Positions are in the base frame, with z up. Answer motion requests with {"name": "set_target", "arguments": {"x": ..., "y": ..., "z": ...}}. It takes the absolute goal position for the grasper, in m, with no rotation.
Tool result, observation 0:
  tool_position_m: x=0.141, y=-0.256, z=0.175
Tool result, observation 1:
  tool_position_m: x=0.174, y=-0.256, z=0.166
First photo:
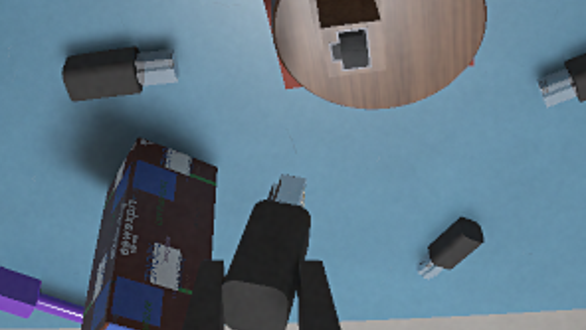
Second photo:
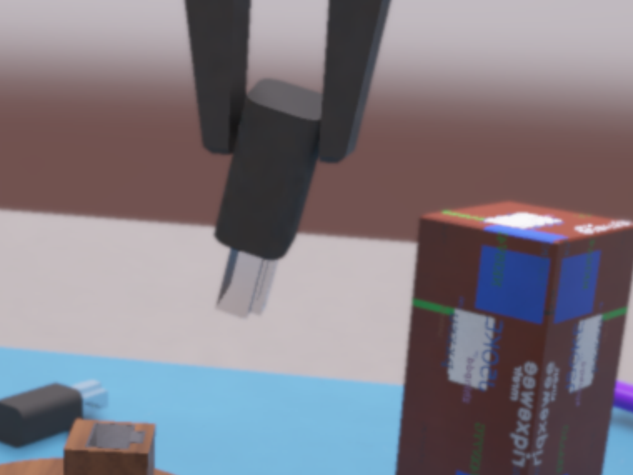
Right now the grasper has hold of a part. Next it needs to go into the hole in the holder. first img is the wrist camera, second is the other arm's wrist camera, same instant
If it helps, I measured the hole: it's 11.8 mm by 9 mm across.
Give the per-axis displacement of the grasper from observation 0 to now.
x=0.033, y=0.000, z=-0.009

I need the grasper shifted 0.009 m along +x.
{"name": "set_target", "arguments": {"x": 0.183, "y": -0.256, "z": 0.166}}
